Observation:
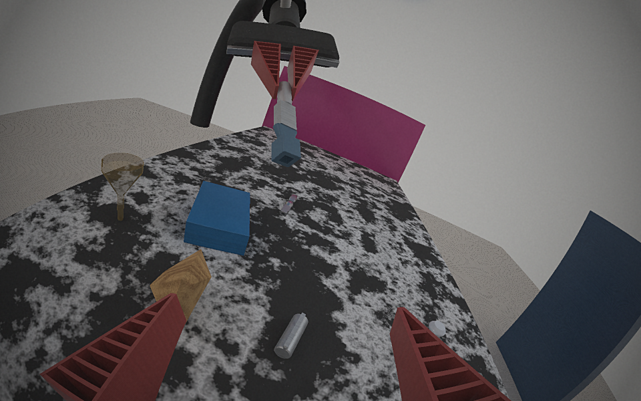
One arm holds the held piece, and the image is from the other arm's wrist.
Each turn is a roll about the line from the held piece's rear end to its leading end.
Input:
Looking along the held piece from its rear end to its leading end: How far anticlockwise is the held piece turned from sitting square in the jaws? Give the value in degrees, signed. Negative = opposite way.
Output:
27
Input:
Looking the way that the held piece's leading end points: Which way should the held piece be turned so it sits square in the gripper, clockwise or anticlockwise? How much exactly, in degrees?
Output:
27° clockwise
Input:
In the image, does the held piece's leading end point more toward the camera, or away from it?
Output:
toward
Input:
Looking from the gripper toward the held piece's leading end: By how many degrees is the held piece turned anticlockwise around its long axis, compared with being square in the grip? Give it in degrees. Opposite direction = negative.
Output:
27
